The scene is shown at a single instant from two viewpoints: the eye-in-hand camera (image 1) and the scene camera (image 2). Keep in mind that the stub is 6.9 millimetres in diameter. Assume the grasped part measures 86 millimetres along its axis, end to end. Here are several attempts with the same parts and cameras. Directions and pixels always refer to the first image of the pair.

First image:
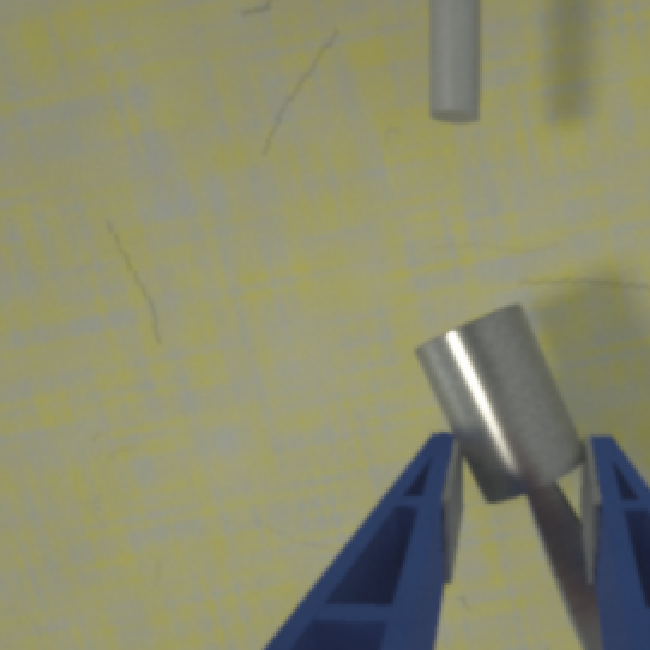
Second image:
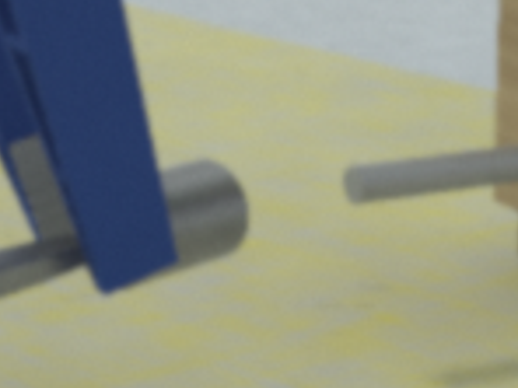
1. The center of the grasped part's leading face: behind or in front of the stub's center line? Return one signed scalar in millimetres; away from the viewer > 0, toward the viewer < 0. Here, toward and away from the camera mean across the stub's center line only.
0

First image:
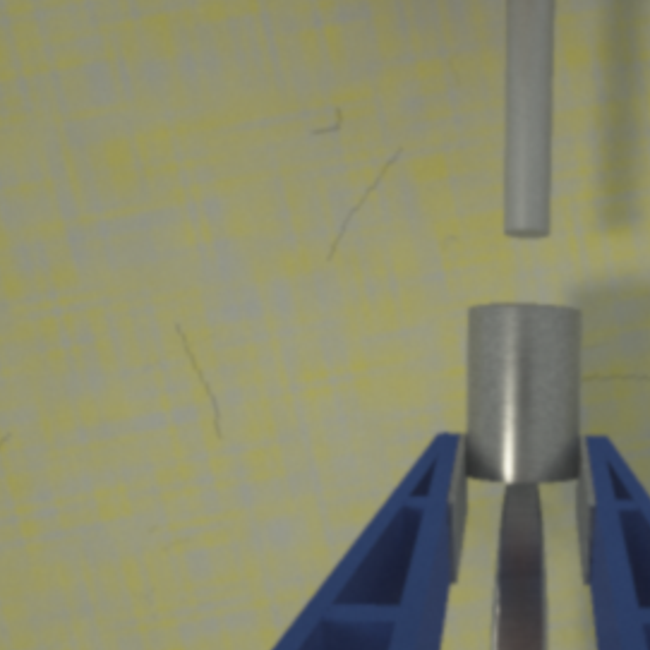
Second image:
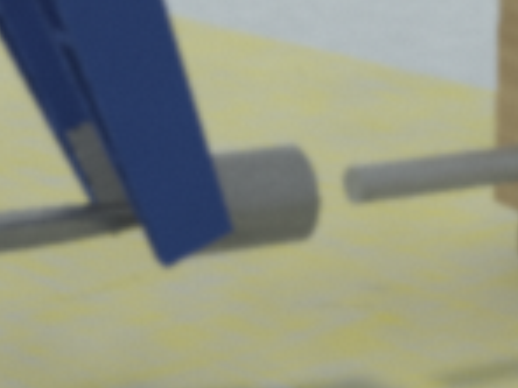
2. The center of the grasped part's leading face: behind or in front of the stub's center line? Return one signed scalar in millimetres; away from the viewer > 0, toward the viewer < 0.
0
